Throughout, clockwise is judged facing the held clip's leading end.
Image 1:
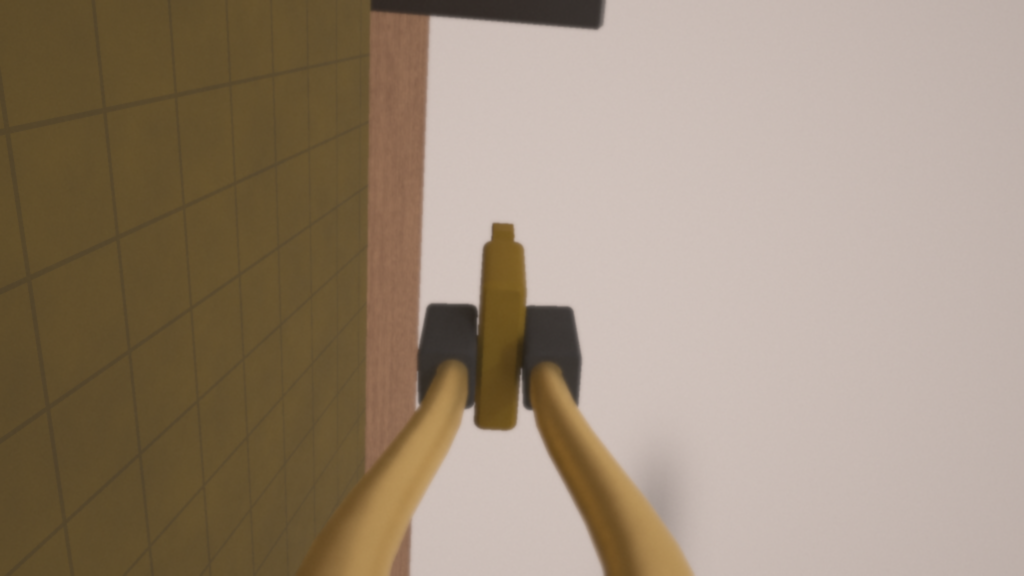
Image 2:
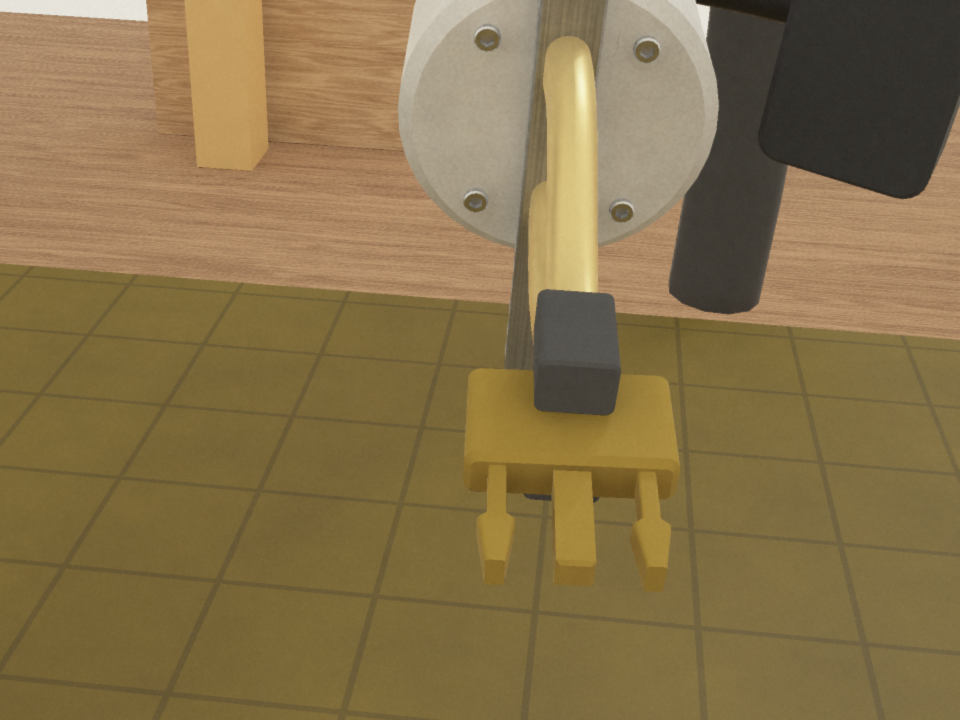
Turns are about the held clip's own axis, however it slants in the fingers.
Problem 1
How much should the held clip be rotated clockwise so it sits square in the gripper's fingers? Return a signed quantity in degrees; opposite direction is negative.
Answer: 2
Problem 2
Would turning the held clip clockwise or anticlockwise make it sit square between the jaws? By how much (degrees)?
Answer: Clockwise, 2 degrees
